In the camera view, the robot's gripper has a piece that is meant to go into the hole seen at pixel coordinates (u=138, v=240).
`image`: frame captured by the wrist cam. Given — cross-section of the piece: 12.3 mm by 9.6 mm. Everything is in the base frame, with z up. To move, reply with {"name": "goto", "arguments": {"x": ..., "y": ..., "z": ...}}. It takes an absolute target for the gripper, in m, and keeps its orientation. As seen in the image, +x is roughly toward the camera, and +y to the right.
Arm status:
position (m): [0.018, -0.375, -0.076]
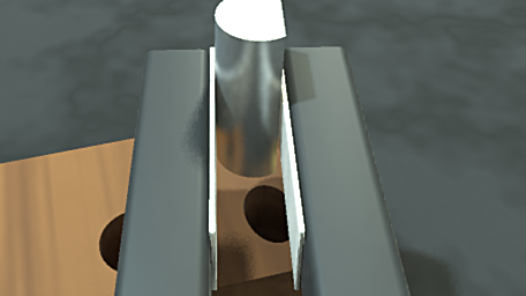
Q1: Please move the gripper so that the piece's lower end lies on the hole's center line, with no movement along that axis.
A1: {"name": "goto", "arguments": {"x": 0.028, "y": -0.394, "z": -0.076}}

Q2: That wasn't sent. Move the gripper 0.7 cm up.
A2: {"name": "goto", "arguments": {"x": 0.018, "y": -0.375, "z": -0.069}}
